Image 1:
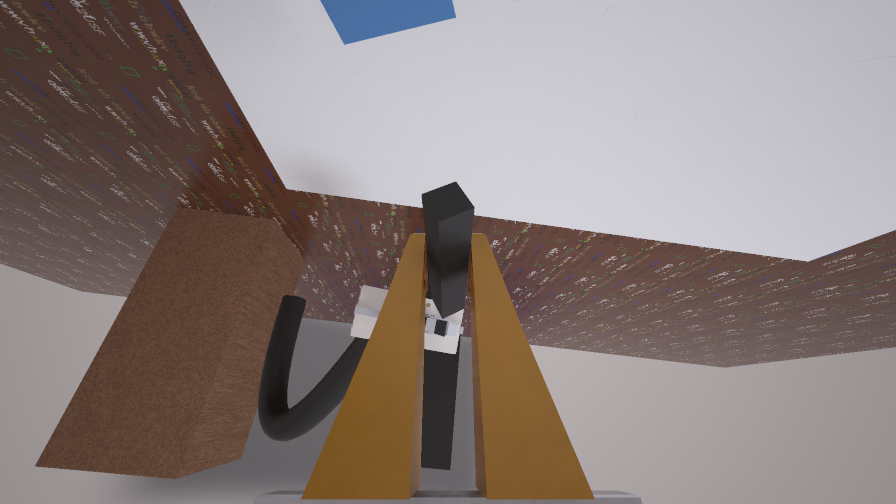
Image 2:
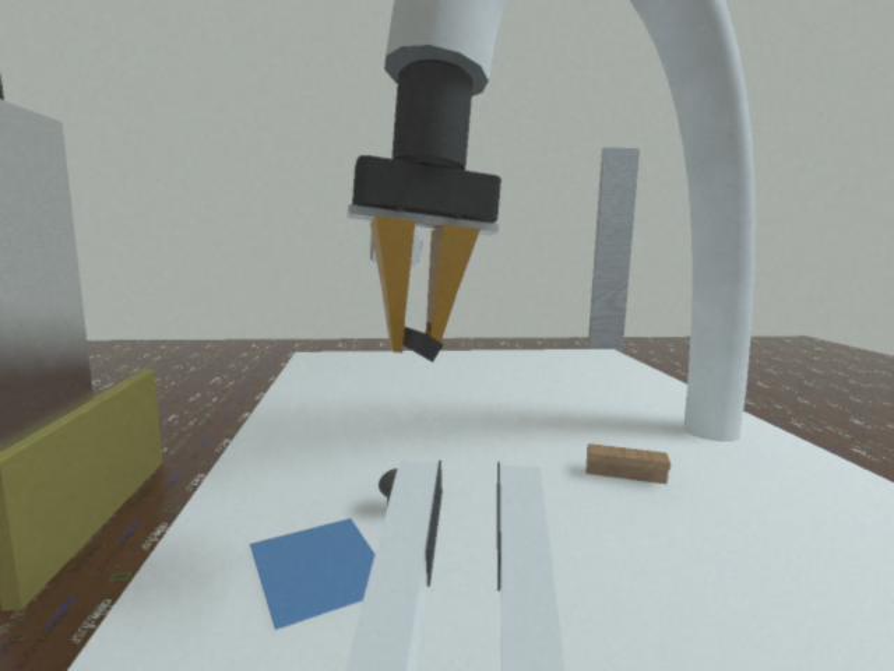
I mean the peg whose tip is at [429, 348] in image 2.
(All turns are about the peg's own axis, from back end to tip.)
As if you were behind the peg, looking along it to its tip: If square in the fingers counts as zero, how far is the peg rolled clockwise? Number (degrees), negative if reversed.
-27
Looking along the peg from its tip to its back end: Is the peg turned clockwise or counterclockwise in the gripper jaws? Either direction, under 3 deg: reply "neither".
Clockwise
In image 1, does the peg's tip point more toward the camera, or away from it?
Away
